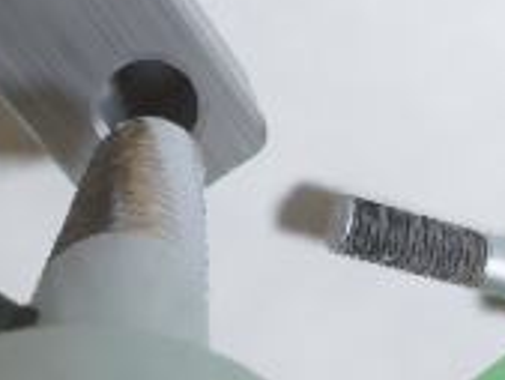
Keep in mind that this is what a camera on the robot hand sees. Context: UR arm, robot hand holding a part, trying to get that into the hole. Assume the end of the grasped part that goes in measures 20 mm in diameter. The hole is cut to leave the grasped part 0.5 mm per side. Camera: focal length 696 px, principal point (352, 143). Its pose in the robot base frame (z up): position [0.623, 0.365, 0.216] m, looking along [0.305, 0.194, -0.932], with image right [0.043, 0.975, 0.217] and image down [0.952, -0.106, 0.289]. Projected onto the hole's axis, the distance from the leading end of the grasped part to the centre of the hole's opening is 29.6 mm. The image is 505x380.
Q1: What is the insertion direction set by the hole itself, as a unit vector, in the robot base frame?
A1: [0.00, 0.00, -1.00]
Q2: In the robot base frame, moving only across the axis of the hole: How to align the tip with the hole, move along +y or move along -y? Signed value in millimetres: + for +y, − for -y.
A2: -0.9
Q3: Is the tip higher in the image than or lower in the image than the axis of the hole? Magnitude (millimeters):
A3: 3.7 mm lower
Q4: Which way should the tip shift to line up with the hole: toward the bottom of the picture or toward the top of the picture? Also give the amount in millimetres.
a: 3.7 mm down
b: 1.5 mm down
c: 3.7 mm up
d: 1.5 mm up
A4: c
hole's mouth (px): (150, 108)
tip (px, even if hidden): (149, 167)
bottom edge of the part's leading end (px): (153, 213)
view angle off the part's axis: 19°
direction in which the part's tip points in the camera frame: [-0.21, -0.30, 0.93]
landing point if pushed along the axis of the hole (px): (156, 124)
